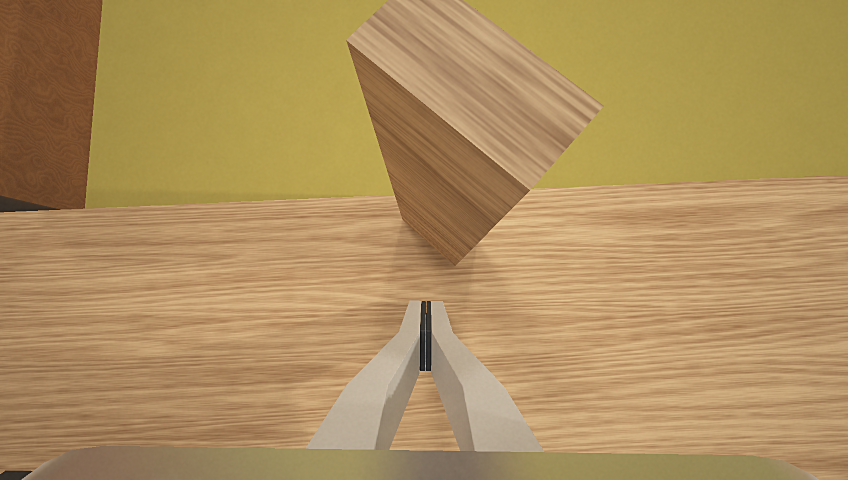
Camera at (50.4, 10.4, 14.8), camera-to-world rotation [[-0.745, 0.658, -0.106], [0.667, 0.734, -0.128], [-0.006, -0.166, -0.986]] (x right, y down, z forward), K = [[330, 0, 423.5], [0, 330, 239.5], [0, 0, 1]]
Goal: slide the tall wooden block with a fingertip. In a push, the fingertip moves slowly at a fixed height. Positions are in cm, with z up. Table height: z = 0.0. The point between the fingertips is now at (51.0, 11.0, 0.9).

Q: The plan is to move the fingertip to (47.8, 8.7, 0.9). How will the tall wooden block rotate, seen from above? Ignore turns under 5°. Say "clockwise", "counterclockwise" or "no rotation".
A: counterclockwise

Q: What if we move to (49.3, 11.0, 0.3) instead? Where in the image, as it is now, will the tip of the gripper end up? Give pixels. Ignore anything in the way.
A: (453, 291)

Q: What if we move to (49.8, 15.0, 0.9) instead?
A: (512, 373)

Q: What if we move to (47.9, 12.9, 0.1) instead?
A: (506, 300)
